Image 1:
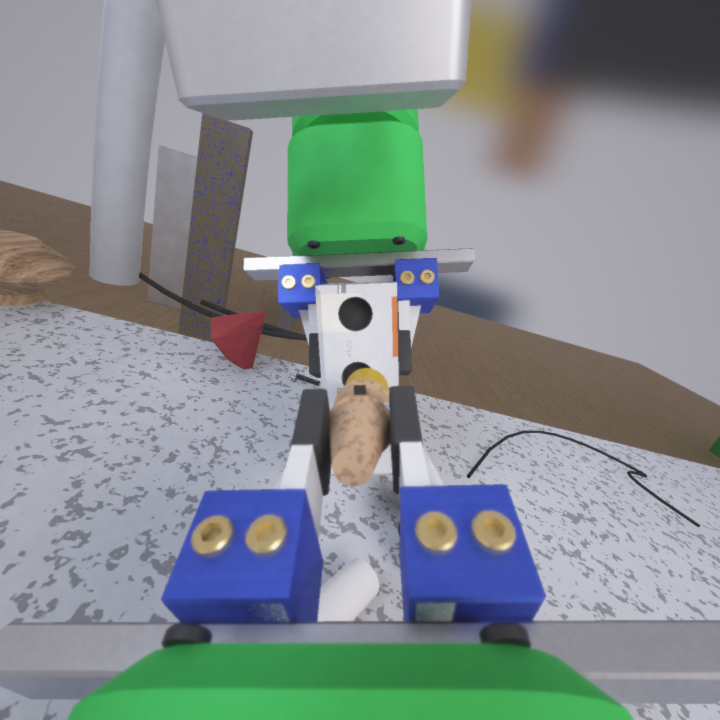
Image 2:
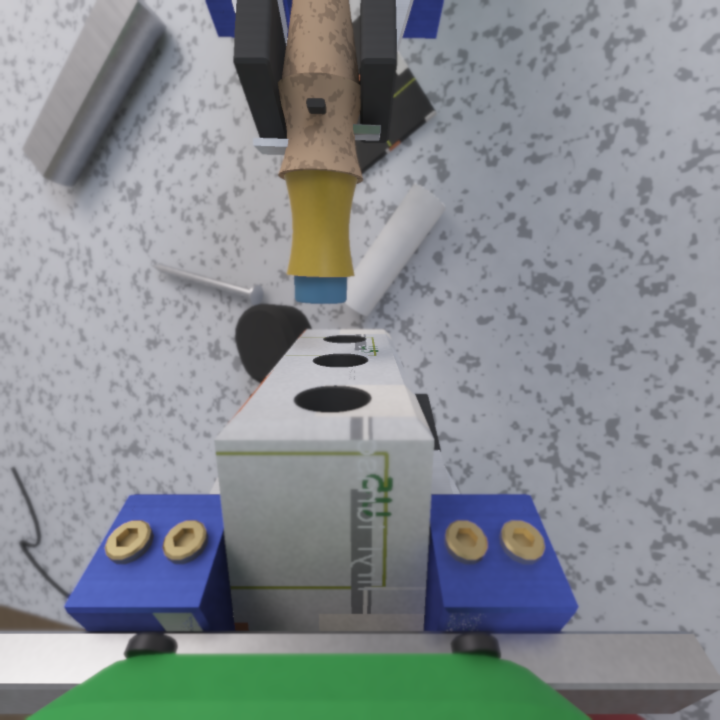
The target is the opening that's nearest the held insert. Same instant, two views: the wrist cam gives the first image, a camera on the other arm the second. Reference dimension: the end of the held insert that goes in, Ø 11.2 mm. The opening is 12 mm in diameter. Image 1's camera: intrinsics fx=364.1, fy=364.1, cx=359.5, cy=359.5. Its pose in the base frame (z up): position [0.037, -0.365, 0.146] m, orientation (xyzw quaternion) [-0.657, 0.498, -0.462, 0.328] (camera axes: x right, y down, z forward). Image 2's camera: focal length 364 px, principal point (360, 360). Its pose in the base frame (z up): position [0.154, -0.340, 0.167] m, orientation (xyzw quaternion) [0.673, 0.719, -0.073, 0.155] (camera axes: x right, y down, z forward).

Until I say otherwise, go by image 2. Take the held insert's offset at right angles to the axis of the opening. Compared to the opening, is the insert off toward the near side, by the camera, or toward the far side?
Toward the near side, 1 mm.
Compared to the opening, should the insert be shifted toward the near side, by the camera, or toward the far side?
Toward the far side, 1 mm.
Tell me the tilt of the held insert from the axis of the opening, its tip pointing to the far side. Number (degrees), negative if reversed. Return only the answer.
1
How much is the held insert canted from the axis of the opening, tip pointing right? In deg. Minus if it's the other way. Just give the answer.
-2
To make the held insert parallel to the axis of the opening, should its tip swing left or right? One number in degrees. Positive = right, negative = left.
2
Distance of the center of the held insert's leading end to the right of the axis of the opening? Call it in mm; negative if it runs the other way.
-4
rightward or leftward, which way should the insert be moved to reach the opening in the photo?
rightward
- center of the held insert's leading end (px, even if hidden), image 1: (367, 384)
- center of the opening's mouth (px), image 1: (358, 377)
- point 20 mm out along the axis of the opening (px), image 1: (355, 394)
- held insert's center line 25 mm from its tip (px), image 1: (363, 409)
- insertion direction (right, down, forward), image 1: [0.04, -0.22, 0.97]
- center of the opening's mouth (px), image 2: (340, 359)
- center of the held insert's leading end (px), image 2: (320, 301)
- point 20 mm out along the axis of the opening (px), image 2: (339, 269)
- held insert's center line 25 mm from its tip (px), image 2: (321, 172)
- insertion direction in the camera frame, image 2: [0.00, 0.97, 0.25]
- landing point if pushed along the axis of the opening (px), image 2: (322, 361)
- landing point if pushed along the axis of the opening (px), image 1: (368, 374)
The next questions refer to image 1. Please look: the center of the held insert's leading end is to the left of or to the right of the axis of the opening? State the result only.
right
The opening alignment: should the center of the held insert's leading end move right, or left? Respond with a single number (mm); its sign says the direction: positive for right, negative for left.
-4
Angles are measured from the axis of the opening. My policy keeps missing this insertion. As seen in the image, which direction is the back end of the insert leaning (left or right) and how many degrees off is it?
Left, 2 degrees
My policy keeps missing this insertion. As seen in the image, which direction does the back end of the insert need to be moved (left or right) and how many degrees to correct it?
Right, 2 degrees
